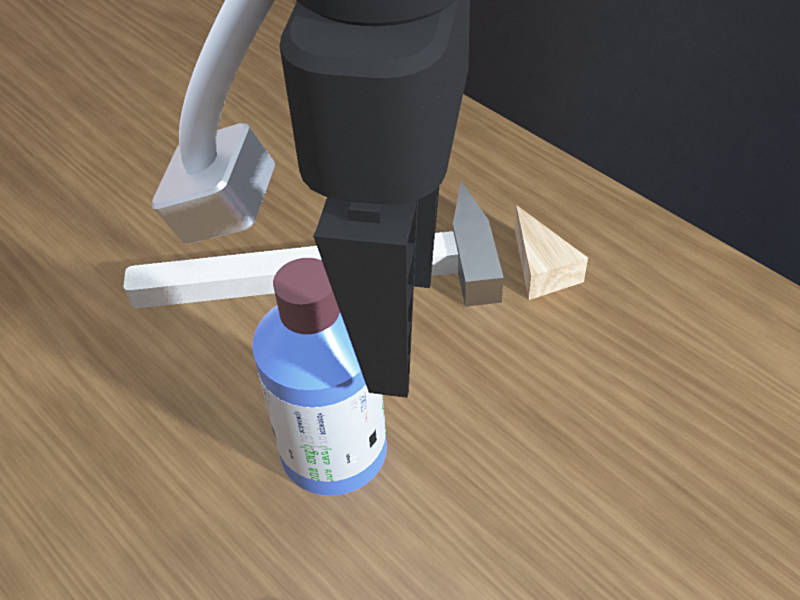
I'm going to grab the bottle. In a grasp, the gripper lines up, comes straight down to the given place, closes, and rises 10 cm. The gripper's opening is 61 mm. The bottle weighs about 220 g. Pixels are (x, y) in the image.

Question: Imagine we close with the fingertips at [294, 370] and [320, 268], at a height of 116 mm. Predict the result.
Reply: It's held firmly, and lifts cleanly.
